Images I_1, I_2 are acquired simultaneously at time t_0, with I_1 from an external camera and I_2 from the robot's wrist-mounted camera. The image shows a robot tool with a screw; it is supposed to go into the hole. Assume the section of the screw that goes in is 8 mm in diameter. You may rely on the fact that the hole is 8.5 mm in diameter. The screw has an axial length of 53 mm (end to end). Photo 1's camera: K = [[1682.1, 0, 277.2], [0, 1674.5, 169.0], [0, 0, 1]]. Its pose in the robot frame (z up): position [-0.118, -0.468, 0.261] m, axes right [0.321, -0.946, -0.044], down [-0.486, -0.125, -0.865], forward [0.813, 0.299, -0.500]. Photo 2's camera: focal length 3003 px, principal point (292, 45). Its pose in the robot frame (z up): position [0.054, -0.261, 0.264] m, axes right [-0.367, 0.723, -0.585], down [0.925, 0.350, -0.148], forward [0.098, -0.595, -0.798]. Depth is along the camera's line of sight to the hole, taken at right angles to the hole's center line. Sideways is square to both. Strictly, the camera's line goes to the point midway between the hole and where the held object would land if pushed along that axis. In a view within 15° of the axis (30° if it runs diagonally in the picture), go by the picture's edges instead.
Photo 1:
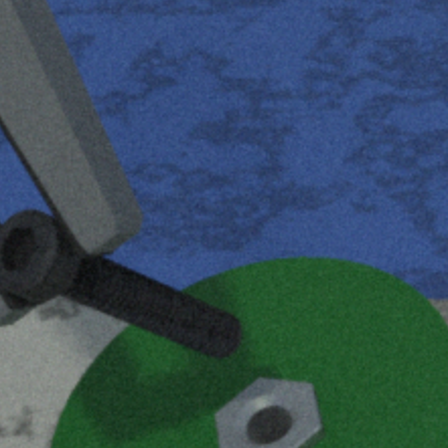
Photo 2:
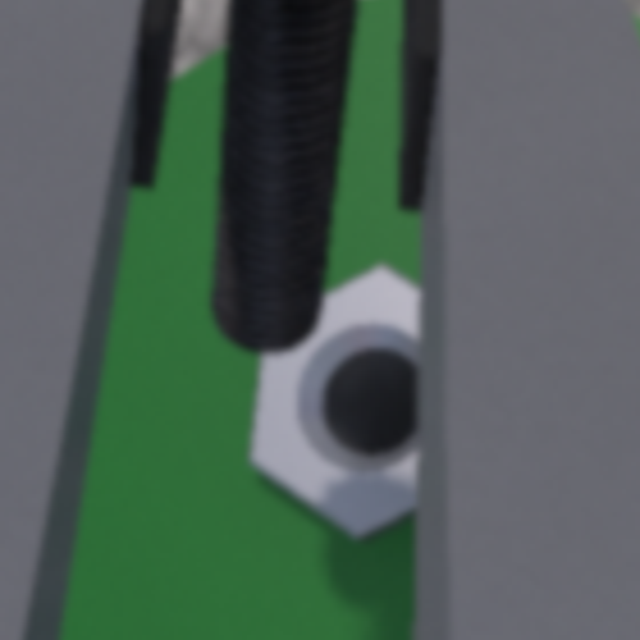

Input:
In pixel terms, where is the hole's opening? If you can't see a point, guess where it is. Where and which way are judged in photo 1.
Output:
(266, 419)
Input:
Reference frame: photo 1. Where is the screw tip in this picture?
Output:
(223, 336)
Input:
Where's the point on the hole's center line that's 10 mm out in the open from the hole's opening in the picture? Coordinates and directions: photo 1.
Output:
(248, 383)
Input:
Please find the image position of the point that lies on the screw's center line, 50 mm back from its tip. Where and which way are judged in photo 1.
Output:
(31, 254)
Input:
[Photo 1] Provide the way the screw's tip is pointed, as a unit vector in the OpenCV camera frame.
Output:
[0.52, 0.31, 0.79]
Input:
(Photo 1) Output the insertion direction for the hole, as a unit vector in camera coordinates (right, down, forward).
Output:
[0.30, 0.71, 0.63]
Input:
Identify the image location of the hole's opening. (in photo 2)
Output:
(367, 397)
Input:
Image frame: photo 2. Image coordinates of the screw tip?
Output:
(266, 309)
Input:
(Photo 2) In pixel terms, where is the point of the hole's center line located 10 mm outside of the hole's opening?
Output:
(326, 367)
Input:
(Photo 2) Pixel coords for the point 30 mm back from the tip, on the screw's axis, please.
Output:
(289, 45)
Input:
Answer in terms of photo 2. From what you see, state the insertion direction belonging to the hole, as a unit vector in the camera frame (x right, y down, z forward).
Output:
[0.32, 0.32, 0.89]
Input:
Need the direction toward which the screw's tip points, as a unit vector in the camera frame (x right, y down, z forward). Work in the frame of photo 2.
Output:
[-0.05, 0.61, 0.79]
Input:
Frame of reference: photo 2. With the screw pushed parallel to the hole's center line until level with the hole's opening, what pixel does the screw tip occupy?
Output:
(368, 383)
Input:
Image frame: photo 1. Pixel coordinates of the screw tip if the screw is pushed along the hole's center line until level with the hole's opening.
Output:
(267, 423)
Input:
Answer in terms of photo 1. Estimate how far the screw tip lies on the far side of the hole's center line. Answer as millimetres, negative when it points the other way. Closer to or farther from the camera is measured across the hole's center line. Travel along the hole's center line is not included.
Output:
-1
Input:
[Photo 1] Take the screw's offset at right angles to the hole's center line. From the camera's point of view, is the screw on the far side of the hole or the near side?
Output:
The near side
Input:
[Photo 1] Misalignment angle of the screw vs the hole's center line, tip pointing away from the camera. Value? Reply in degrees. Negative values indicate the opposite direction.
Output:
17
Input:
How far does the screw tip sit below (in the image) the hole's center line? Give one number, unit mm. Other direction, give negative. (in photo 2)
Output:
-1
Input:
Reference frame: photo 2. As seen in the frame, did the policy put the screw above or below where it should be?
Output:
Above
